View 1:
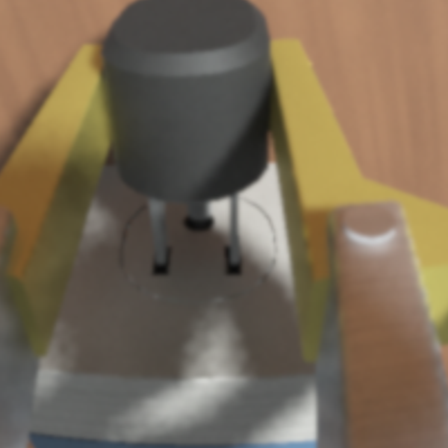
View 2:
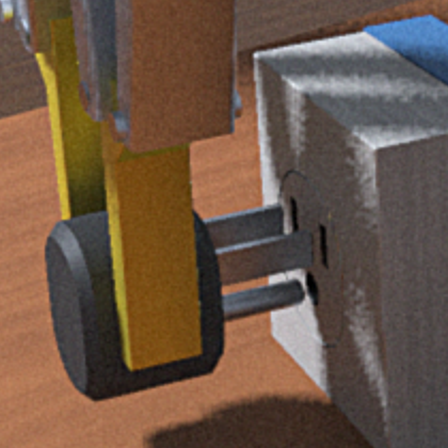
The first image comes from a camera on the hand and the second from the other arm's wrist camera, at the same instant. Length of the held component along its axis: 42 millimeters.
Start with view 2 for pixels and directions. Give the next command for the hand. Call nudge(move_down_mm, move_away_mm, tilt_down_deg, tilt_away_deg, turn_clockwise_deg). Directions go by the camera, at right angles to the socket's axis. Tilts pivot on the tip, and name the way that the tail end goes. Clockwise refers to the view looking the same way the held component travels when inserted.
nudge(0.1, -0.3, 0, 0, 0)
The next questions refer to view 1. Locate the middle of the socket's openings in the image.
(198, 241)
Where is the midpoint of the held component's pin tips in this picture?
(199, 233)
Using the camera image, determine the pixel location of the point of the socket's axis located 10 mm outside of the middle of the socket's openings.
(195, 200)
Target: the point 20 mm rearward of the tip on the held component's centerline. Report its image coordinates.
(193, 144)
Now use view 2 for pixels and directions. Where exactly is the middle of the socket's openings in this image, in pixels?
(310, 258)
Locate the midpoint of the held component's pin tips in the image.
(298, 260)
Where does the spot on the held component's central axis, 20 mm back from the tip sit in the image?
(191, 285)
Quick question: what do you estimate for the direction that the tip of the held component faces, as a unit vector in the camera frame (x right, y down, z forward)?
[0.94, -0.19, 0.30]
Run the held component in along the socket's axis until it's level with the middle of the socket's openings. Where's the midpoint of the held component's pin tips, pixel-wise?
(309, 257)
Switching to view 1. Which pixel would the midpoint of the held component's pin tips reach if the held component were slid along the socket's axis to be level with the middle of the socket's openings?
(199, 241)
